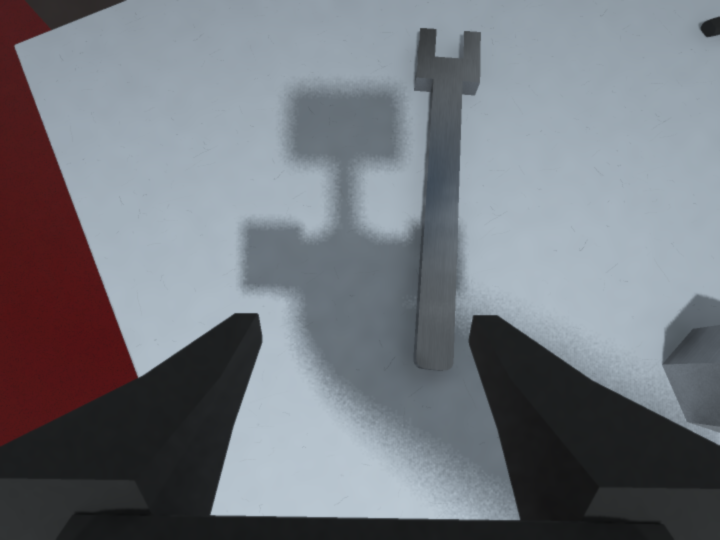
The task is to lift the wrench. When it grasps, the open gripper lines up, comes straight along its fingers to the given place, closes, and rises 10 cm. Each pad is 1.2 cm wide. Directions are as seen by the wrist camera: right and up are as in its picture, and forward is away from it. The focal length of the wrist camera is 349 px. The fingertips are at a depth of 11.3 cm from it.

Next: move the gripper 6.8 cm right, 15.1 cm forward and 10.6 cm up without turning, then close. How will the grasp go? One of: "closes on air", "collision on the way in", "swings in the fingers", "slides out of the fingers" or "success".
success

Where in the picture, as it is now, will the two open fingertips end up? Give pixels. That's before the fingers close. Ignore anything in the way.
[406, 154] and [497, 154]

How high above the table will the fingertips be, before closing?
1.1 cm
